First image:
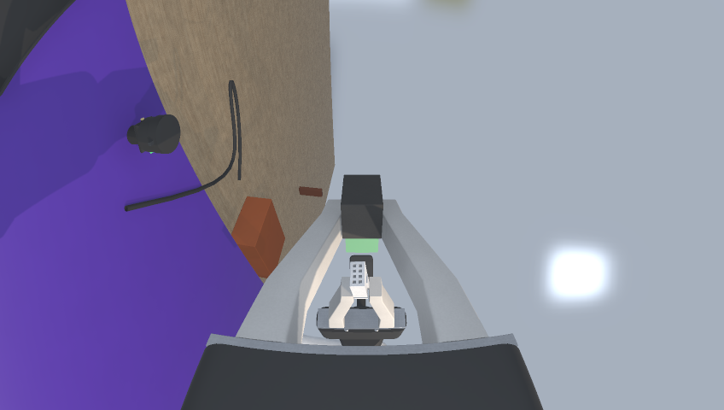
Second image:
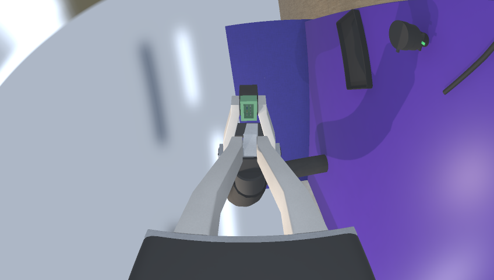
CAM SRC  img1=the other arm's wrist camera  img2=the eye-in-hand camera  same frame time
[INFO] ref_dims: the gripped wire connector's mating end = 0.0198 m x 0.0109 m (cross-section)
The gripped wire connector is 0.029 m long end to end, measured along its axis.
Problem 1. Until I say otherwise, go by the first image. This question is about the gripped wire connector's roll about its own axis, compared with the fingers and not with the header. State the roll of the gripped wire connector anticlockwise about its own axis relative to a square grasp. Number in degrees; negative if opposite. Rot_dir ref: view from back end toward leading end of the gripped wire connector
0
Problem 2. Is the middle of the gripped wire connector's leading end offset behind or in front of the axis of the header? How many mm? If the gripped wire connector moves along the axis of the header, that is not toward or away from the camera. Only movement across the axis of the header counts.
0.4 mm behind
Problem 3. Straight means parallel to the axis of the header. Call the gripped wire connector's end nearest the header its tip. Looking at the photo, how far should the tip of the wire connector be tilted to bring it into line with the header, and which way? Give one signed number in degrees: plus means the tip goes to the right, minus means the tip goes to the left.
5°
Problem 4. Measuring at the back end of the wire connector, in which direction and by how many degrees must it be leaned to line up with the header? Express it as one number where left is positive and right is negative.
+5°
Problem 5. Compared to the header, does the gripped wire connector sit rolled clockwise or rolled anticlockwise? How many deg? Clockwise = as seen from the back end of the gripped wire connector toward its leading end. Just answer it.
1° anticlockwise
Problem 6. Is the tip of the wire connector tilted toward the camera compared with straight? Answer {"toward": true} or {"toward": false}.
{"toward": true}
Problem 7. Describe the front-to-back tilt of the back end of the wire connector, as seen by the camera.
Leaning away from the camera
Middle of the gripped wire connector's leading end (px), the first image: (357, 273)
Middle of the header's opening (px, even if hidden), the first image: (362, 236)
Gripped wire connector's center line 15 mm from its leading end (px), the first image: (359, 280)
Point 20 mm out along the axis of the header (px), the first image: (362, 258)
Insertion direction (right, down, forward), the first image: [0.00, -0.81, -0.59]
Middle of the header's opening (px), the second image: (248, 111)
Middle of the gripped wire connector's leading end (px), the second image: (252, 132)
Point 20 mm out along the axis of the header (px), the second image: (248, 122)
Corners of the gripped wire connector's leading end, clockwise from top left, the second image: (246, 123), (257, 123), (257, 141), (247, 141)
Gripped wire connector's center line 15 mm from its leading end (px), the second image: (251, 138)
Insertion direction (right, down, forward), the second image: [0.00, -0.70, 0.72]
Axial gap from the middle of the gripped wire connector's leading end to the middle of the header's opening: 36.8 mm
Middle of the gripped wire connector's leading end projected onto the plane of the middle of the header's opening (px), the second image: (251, 111)
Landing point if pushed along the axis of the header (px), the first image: (356, 236)
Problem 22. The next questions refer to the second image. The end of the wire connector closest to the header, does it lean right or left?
It leans right.
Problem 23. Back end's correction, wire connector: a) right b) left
a
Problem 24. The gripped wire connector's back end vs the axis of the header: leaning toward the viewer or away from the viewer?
Toward
